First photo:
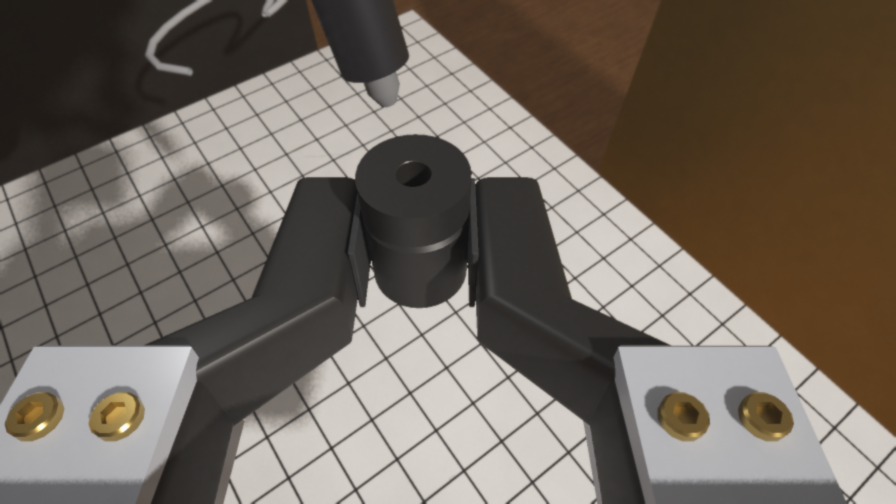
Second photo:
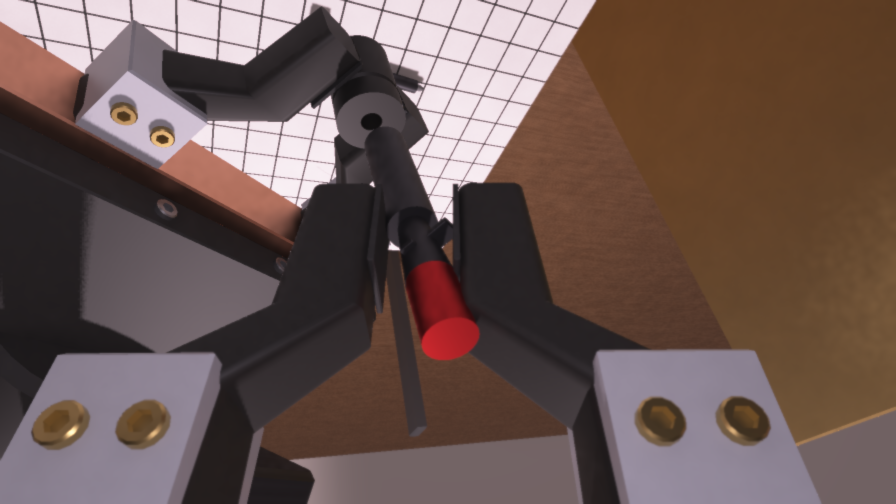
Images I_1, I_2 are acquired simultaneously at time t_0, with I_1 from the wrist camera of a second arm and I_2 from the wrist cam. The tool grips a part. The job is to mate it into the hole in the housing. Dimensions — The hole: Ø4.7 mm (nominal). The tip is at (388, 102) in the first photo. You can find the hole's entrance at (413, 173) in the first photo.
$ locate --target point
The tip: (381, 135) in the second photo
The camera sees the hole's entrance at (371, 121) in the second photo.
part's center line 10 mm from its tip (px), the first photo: (360, 23)
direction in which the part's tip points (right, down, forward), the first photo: [0.23, 0.69, 0.69]
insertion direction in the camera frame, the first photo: [0.00, 0.59, 0.81]
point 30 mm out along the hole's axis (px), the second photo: (397, 221)
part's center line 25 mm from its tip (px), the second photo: (401, 195)
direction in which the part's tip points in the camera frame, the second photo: [-0.24, -0.59, 0.77]
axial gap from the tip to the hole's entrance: 9 mm
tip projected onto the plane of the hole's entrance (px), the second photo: (373, 107)
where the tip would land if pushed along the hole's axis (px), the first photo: (394, 158)

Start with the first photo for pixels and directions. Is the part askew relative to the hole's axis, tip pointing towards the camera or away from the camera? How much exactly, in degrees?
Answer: towards, 10 deg

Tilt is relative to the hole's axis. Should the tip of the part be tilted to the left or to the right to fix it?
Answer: The tip should be tilted to the left.

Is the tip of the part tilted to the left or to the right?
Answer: The tip is tilted to the right.

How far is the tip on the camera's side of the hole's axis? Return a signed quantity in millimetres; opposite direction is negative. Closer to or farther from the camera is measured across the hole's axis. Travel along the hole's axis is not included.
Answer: -3

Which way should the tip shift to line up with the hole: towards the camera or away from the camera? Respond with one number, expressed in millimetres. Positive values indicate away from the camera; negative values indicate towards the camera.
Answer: -3
